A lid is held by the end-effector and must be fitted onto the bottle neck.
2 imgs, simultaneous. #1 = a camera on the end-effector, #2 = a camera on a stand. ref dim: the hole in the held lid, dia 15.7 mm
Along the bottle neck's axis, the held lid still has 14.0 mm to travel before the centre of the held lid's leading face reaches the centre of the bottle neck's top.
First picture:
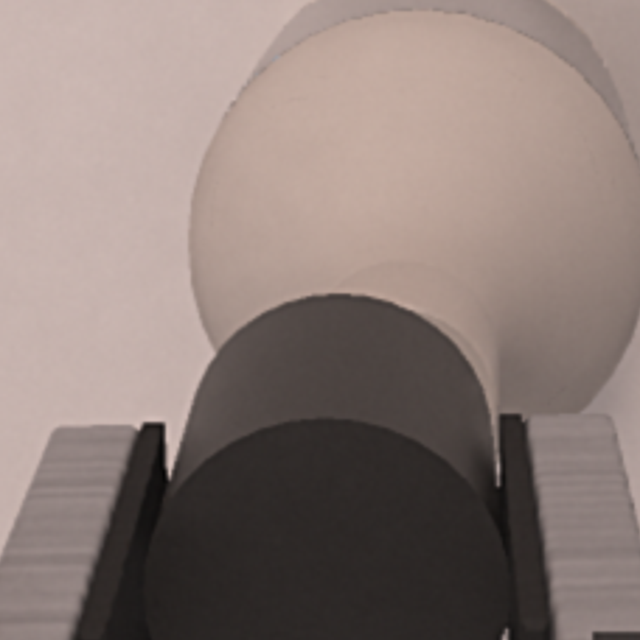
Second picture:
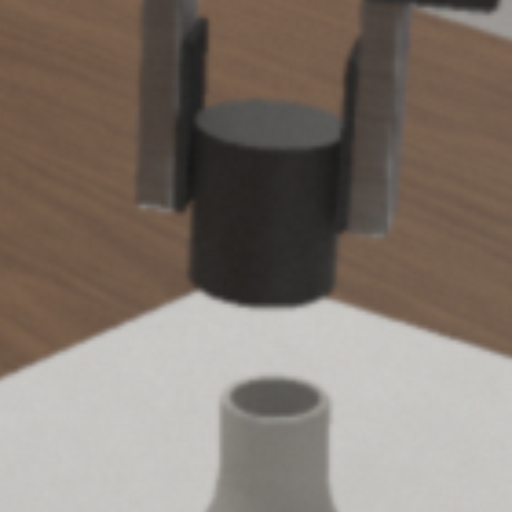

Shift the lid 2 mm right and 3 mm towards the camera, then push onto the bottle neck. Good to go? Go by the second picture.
No. Tilt the lid's rear end 3° left, pivoting on its leading end. Then make that move, and guide it straight on.
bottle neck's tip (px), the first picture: (395, 402)
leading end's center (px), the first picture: (340, 438)
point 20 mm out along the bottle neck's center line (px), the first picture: (377, 528)
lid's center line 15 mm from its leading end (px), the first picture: (330, 546)
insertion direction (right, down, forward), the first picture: [0.06, -0.14, 0.99]
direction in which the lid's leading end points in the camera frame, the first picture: [0.01, -0.14, 0.99]
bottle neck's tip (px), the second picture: (274, 397)
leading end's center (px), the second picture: (261, 280)
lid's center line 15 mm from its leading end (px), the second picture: (268, 165)
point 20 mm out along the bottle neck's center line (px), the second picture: (277, 245)
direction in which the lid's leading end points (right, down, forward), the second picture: [-0.05, 0.97, 0.26]
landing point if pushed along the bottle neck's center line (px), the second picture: (259, 385)
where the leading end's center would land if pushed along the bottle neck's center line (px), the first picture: (357, 359)
